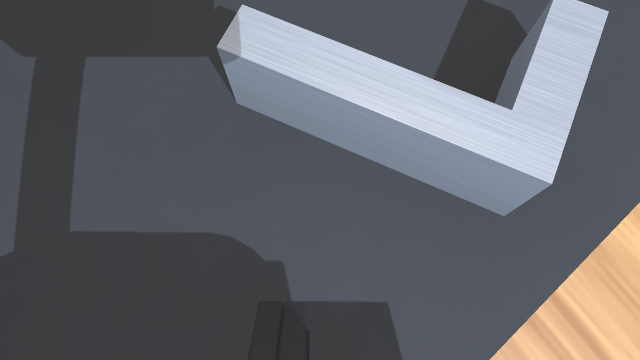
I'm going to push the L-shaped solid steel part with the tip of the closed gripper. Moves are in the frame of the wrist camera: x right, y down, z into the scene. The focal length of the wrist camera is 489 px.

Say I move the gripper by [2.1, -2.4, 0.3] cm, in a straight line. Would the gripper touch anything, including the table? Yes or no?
No

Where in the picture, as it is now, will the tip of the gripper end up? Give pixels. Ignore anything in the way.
[358, 234]

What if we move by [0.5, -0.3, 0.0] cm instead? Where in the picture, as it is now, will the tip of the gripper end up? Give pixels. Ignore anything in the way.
[303, 313]

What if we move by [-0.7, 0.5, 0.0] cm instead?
[260, 339]
